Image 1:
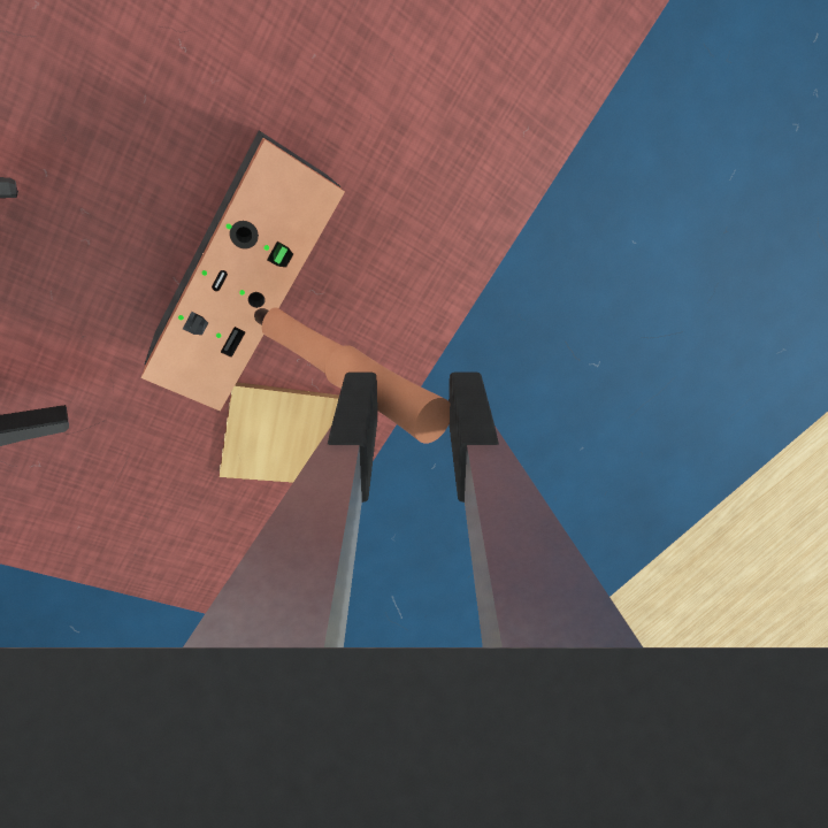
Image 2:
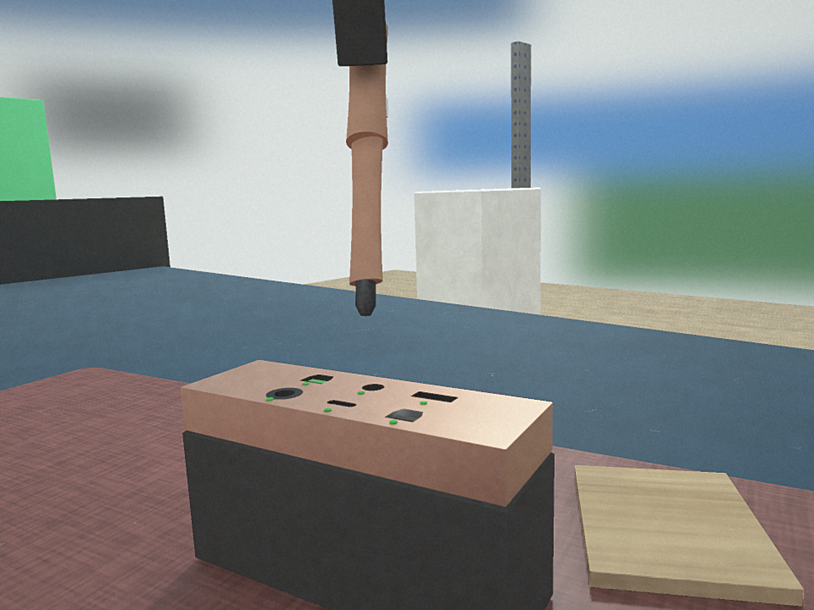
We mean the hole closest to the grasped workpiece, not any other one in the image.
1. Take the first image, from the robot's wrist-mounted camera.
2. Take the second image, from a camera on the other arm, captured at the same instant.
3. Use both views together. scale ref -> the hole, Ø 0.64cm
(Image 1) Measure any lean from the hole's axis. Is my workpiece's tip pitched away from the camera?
No.

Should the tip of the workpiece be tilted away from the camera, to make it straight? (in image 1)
Yes

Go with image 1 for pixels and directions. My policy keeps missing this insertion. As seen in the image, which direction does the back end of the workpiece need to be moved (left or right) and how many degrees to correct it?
Left, 25 degrees

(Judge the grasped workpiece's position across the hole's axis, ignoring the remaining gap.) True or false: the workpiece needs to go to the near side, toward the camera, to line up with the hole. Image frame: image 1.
False

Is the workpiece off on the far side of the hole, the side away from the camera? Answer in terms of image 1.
No

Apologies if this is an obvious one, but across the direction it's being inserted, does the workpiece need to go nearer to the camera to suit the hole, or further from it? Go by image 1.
further
